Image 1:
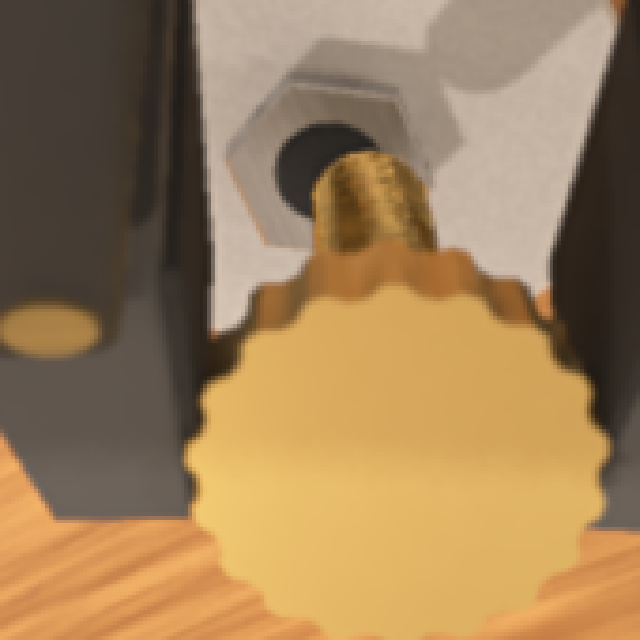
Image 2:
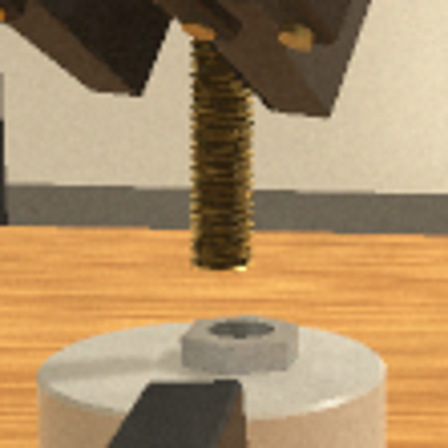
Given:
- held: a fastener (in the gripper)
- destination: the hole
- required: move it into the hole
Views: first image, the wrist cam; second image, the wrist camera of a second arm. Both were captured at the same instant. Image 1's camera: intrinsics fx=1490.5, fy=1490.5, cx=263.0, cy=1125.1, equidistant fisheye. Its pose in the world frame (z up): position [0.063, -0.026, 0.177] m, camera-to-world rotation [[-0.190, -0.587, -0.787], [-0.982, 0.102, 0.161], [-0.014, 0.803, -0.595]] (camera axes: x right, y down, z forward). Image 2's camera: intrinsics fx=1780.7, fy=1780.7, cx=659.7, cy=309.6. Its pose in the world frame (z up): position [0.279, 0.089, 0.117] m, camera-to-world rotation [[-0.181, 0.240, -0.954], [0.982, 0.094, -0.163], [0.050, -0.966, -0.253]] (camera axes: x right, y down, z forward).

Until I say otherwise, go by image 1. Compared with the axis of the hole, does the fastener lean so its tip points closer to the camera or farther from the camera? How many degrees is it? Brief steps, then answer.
Tip at [370, 202]
50 mm back along its center line: [397, 463]
If it were straight, that would be at [409, 464]
The difference has a component of 1.6 px closer to the camera
At about 14.86 px/mm, that's 1.6 / 14.86 = 0.1 mm
Its back end leans asin(0.1 / 50) = 0° that way
So: 0°
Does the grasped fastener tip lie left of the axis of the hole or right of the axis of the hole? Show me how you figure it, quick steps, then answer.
Tip at [370, 202], hole at [330, 173]
Gap along the axis ≈ 10.0 mm
Pushed straight in, it lands at [365, 170]
Its miss has a component of 35.8 px right
Scale that way ≈ 11.05 px/mm
Offset = 35.8 / 11.05 = 3.2 mm
So: right
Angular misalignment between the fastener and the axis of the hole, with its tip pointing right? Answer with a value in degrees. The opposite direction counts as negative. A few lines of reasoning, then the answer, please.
Tip at [370, 202]
50 mm back along its center line: [397, 463]
If it were straight, that would be at [409, 464]
The difference has a component of 12.1 px left
At about 17.35 px/mm, that's 12.1 / 17.35 = 0.7 mm
Its back end leans asin(0.7 / 50) = 1° that way, so its tip points right
So: 1
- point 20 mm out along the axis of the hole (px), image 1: [335, 242]
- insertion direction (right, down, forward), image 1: [0.01, -0.80, 0.60]
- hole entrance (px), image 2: [241, 329]
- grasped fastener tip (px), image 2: [221, 265]
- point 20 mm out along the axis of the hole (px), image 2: [239, 205]
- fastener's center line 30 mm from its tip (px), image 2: [221, 76]
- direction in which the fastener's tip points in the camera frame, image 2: [-0.06, 0.96, 0.26]
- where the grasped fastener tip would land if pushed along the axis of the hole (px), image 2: [222, 327]
